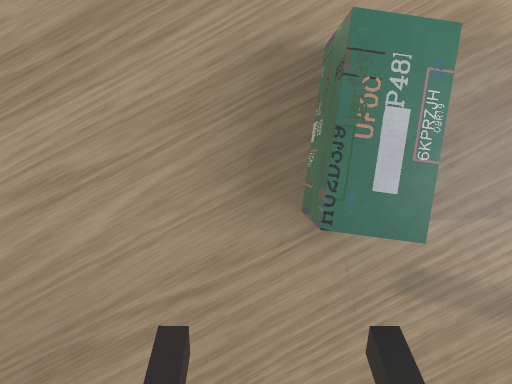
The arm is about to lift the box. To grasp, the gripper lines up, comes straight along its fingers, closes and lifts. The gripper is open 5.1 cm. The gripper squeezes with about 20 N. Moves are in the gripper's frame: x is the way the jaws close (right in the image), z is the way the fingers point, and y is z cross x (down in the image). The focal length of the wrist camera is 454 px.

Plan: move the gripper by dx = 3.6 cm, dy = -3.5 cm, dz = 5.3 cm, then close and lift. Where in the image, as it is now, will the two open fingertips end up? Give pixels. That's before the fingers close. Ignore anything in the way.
(301, 158) and (440, 160)

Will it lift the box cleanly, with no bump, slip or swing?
Yes
